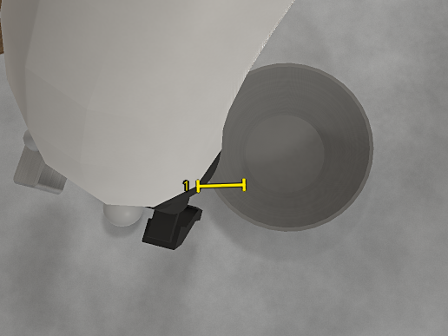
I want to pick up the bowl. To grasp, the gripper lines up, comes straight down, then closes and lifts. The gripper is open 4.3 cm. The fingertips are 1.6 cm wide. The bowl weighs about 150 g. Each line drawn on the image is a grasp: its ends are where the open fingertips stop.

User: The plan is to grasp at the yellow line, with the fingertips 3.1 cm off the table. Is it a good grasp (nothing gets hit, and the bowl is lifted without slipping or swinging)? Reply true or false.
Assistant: false
